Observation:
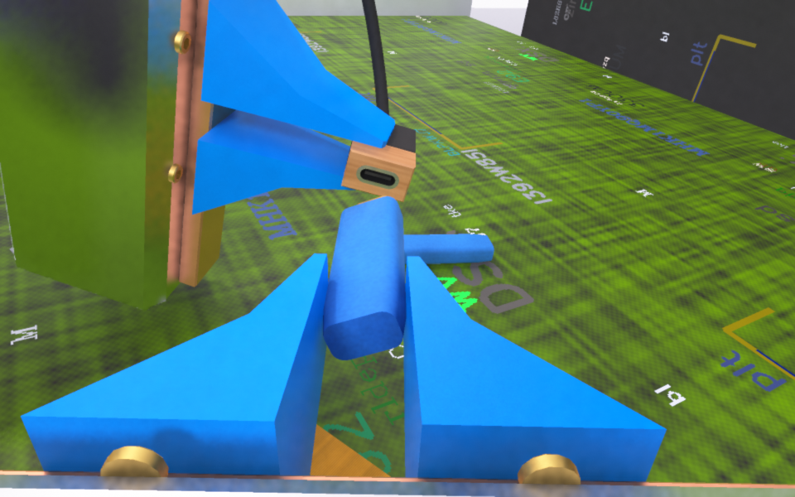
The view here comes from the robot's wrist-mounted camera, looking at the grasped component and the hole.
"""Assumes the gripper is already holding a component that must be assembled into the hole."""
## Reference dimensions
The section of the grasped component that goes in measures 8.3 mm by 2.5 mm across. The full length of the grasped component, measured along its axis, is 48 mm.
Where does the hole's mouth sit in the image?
(377, 177)
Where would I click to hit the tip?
(373, 203)
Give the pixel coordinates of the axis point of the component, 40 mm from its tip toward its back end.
(365, 305)
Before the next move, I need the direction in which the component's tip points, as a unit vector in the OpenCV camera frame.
[-0.01, -0.49, 0.87]
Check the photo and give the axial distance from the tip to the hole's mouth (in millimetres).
10 mm
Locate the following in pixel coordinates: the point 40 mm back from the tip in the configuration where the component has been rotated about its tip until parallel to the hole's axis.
(357, 324)
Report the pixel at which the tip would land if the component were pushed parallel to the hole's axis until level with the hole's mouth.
(375, 181)
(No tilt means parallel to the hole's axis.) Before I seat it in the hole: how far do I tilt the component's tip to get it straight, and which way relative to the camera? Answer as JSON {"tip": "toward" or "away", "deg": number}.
{"tip": "toward", "deg": 6}
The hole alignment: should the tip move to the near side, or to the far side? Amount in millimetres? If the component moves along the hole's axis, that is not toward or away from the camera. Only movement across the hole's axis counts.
Near side, 1 mm
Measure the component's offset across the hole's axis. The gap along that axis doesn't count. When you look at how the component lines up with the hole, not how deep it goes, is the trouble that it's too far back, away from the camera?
Yes
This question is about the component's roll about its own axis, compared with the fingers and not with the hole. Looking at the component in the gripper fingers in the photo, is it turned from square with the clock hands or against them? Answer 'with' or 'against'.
against
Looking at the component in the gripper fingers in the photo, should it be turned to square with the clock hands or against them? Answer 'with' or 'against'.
with
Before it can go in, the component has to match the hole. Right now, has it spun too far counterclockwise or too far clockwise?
counterclockwise
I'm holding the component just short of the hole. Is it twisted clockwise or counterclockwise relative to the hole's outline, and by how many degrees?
Counterclockwise, 35 degrees.
